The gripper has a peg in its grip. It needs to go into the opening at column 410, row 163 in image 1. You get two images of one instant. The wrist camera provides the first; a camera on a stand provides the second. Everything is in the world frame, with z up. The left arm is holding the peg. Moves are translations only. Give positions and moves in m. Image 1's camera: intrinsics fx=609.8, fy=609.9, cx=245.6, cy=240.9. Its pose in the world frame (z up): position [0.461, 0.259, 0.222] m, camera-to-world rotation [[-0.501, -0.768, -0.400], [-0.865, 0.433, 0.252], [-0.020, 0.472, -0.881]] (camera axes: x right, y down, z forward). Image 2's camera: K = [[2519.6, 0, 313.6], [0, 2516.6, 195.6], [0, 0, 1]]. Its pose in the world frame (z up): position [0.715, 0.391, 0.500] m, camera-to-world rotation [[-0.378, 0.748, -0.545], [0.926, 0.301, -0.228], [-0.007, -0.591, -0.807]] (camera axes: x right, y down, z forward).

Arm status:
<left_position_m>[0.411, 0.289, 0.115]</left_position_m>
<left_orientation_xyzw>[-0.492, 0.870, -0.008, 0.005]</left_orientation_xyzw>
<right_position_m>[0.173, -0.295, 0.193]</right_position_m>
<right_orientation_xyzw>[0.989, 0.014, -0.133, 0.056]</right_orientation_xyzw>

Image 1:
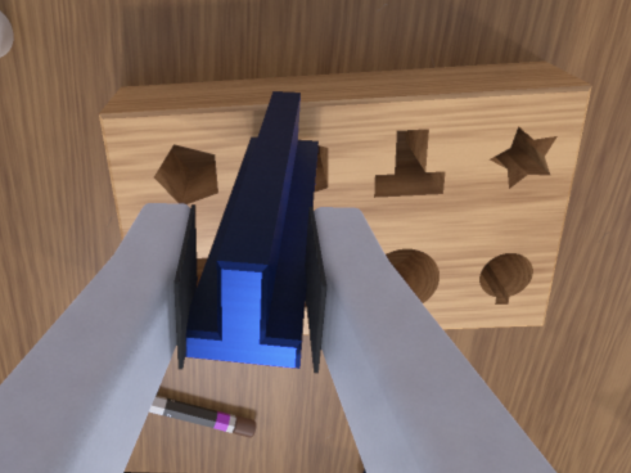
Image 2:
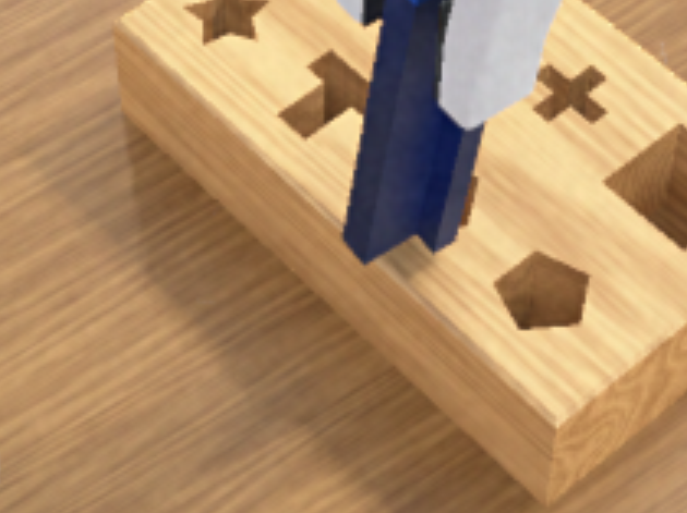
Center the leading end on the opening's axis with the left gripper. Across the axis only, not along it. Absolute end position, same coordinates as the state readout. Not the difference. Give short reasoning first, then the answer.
Now at [0.411, 0.289, 0.115]
Move by [-0.033, -0.028, 0.000]
x: 0.411 - 0.033 = 0.378
y: 0.289 - 0.028 = 0.261
z: 0.115 + 0.000 = 0.115
Answer: [0.378, 0.261, 0.115]
